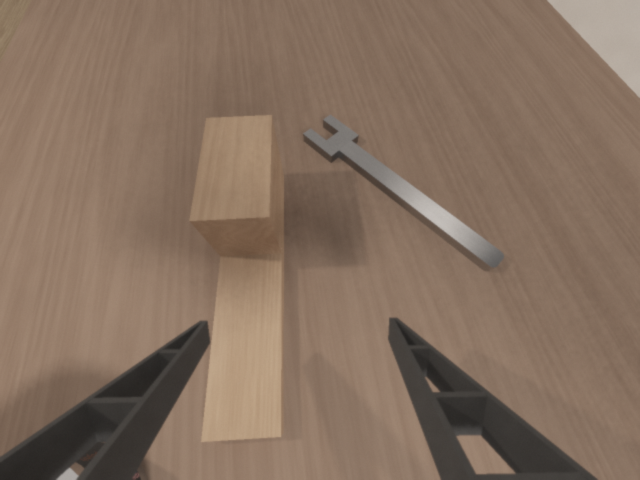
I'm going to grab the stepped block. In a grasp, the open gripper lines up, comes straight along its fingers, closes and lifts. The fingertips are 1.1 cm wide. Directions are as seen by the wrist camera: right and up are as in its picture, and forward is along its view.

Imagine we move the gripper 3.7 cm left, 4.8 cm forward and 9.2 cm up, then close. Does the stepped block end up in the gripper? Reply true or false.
true

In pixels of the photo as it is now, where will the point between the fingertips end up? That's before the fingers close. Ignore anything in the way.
(243, 154)

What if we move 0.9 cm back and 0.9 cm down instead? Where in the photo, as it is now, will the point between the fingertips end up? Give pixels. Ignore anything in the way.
(297, 359)

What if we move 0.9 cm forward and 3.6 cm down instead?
(300, 401)

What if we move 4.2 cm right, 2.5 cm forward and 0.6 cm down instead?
(382, 326)

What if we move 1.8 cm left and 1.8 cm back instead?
(248, 345)

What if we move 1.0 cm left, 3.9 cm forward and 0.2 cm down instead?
(286, 312)

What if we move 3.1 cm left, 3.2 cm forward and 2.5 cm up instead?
(248, 266)

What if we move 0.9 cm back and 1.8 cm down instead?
(297, 382)
